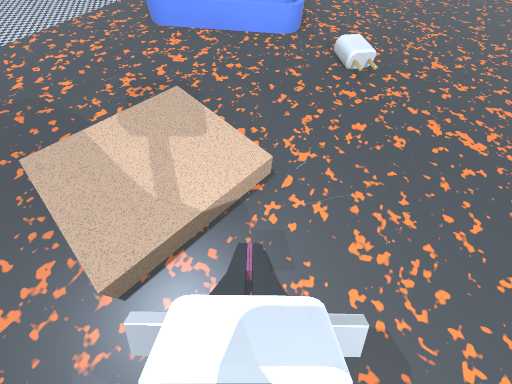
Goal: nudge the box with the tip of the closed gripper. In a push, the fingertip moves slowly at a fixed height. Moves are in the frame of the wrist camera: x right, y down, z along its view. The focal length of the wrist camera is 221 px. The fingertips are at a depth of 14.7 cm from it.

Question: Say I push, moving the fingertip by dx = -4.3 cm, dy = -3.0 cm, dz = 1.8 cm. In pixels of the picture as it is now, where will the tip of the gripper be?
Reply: (191, 200)

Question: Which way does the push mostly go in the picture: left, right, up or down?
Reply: left

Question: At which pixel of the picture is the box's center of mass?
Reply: (154, 166)

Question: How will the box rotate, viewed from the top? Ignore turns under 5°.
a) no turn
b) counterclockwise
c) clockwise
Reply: a

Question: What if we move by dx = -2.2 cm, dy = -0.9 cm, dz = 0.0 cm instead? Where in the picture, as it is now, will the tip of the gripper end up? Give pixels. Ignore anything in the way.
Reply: (216, 233)

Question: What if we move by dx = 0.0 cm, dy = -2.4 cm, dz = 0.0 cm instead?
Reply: (249, 210)
